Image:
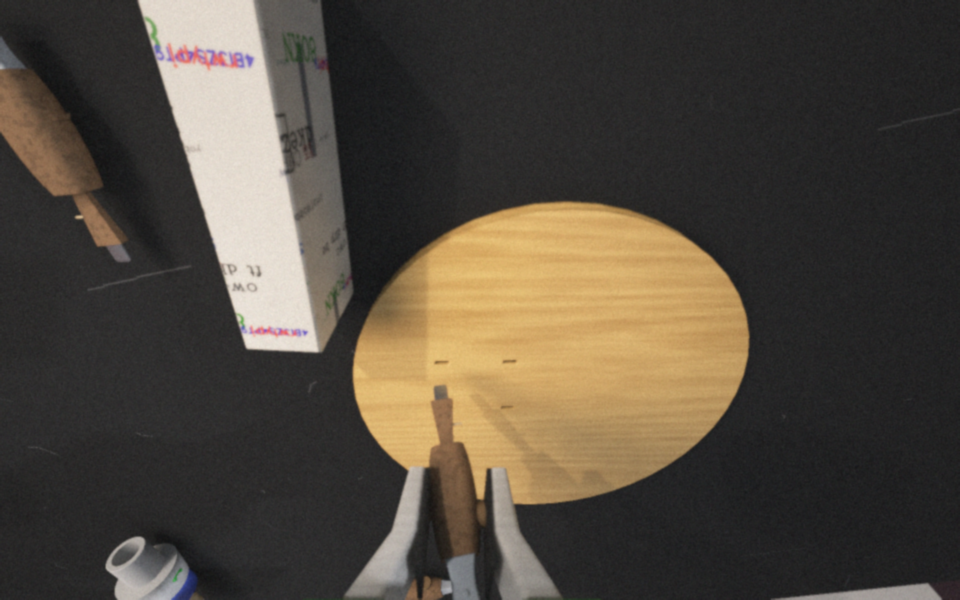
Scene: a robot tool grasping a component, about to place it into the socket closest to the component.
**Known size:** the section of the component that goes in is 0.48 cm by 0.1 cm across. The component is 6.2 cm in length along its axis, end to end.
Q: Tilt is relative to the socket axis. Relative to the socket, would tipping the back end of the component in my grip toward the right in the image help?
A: No
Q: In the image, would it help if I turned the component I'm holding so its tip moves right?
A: Yes
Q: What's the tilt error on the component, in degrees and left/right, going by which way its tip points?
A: 11° left
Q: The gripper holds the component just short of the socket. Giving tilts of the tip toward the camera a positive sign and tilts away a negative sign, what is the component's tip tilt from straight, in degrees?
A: +16°
